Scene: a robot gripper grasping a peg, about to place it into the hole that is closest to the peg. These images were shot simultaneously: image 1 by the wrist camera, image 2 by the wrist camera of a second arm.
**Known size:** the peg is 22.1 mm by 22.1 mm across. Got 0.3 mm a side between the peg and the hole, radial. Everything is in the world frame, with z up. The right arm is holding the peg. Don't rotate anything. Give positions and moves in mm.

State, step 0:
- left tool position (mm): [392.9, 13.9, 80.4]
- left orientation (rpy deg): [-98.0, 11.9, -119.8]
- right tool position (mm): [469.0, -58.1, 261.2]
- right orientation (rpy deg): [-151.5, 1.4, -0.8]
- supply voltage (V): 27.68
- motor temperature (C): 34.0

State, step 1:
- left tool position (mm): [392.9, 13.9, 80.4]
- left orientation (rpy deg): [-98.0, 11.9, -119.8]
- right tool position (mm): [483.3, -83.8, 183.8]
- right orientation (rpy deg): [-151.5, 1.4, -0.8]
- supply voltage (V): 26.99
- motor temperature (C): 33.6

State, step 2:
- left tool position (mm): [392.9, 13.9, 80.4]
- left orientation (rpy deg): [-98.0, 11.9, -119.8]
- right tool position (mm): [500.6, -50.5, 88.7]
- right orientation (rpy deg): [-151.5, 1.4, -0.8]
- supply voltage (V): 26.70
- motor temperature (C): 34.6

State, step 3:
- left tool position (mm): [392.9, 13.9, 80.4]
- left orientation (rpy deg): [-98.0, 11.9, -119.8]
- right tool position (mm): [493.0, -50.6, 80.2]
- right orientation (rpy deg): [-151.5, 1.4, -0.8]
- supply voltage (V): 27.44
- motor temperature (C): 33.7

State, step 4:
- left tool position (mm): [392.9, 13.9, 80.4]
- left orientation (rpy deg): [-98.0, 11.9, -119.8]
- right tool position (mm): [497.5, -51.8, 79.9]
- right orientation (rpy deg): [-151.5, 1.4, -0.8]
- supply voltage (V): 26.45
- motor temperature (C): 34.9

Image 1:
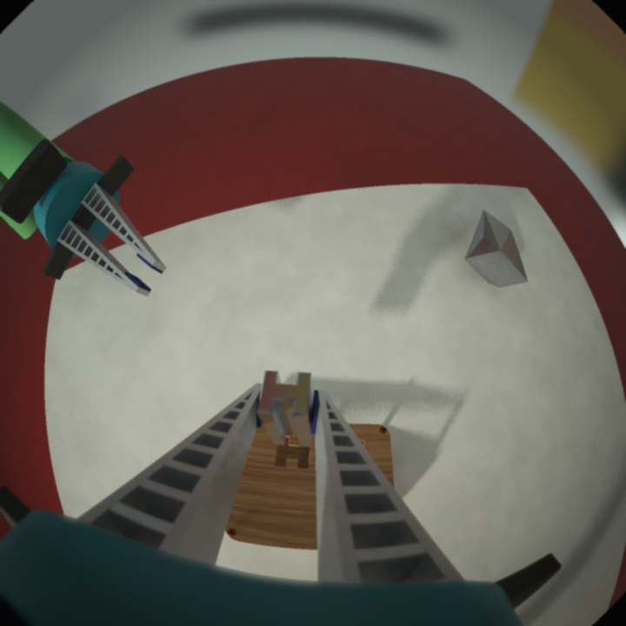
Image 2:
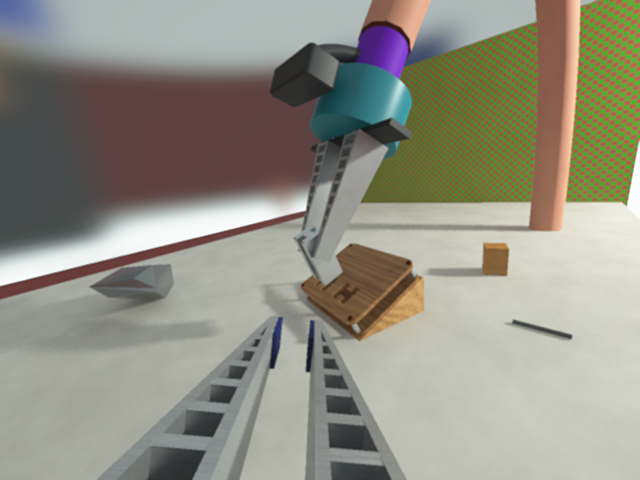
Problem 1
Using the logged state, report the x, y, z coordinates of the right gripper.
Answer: [497.5, -51.8, 79.9]
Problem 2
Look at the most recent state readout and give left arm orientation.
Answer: [-98.0, 11.9, -119.8]
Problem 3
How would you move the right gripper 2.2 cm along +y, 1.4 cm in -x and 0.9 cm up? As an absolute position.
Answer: [483.5, -29.8, 88.9]
